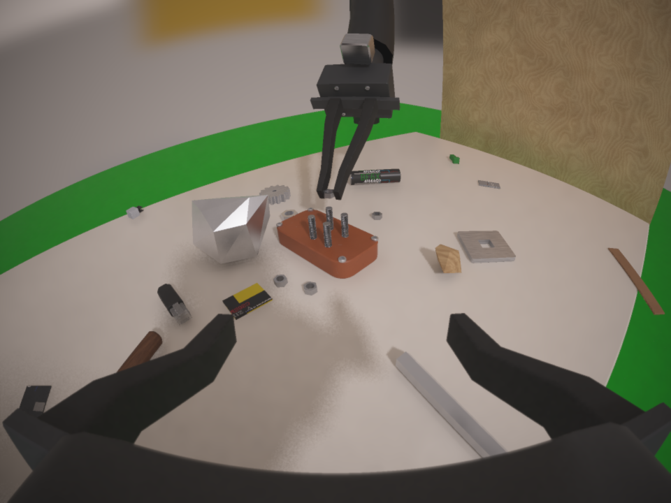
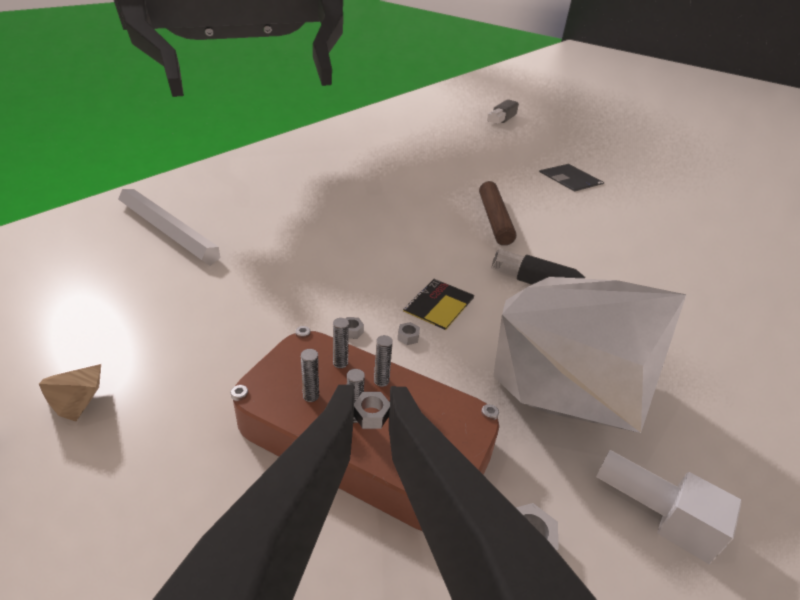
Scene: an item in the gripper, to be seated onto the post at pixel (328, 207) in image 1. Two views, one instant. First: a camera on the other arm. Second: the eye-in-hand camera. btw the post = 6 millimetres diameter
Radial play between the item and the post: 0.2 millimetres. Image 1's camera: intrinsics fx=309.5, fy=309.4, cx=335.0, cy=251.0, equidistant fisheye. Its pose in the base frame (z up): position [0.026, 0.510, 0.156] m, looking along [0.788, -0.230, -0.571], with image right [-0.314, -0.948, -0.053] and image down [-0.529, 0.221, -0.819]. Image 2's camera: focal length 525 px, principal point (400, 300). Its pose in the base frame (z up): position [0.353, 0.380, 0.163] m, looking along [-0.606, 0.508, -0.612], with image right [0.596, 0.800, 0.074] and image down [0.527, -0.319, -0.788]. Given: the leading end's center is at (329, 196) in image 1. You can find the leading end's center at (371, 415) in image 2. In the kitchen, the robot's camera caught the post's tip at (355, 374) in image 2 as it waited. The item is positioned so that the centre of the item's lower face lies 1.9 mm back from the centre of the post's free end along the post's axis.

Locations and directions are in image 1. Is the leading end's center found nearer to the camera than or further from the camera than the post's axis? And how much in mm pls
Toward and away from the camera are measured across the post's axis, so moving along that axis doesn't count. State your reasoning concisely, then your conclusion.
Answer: Image 1: leading end at (329, 196), post at (328, 207)
Image 2: leading end at (371, 415), post at (355, 374)
Let g be the gap along the axis, d the offset away from image 1's camera, and s the offset to the right in image 1
s ≈ 1.1 mm
In image 1 it looks 10.2 mm out along the axis: 0.89 g + 0.45 d = 10.2
In image 2 it looks -12.0 mm out along the axis: 0.69 g - 0.68 d - 0.23 s = -12.0
Solving: g = 1.8 mm, d = 19.1 mm
Answer: Further, 19.1 mm
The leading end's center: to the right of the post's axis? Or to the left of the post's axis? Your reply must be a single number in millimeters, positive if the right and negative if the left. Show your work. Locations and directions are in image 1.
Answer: Leading end at (329, 196), post at (328, 207)
Gap along the axis ≈ 1.9 mm
Pushed straight on, it lands at (329, 198)
Its miss has a component of 1.3 px to the right
Scale that way ≈ 1.14 px/mm
Offset = 1.3 / 1.14 = 1.1 mm
Answer: 1.1
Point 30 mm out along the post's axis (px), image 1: (326, 174)
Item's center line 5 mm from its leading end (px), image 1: (329, 191)
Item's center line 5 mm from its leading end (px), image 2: (372, 404)
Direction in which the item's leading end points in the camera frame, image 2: [-0.07, 0.79, 0.61]
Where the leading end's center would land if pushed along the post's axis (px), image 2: (371, 420)
